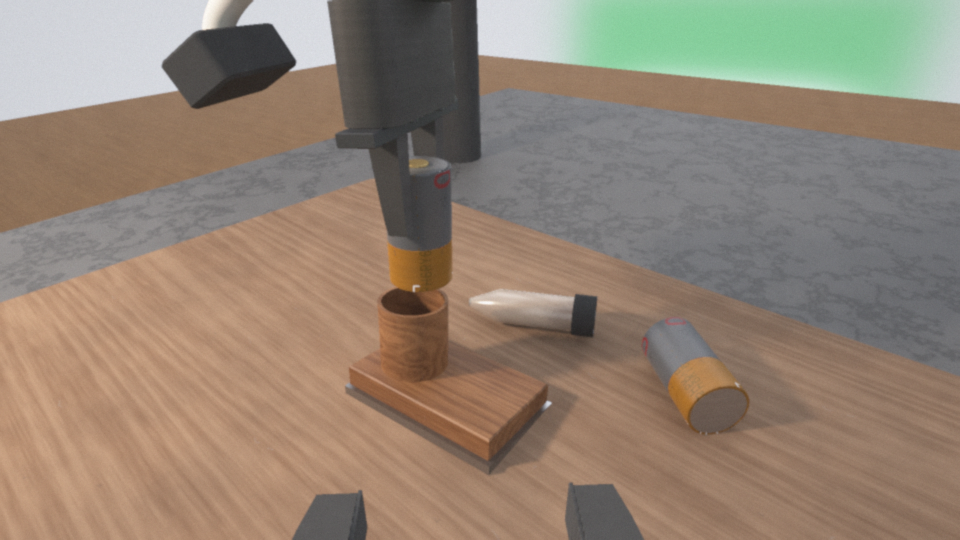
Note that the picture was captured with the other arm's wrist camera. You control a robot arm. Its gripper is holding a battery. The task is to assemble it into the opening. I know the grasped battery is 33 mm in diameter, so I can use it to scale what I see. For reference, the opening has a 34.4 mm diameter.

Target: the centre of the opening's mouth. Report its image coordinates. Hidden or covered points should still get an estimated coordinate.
(413, 299)

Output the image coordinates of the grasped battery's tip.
(421, 277)

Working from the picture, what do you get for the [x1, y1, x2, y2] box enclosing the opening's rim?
[381, 285, 444, 315]

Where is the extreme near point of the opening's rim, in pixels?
(413, 315)

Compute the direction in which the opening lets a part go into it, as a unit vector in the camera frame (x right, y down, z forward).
[-0.04, 0.90, 0.43]

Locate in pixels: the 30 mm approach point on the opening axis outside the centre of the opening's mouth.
(411, 248)

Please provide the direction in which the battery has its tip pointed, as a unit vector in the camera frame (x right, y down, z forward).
[-0.02, 0.89, 0.46]

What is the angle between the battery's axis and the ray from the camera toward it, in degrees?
62

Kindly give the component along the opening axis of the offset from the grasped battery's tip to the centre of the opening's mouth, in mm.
14.4

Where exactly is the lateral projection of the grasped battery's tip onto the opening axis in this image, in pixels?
(412, 276)

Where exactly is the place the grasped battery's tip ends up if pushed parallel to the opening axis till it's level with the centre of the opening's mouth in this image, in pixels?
(421, 300)

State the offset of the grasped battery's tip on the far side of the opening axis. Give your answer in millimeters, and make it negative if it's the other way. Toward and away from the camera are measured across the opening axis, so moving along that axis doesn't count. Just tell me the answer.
-1.5

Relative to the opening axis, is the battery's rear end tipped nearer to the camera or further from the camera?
nearer

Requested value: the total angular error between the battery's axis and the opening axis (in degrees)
2
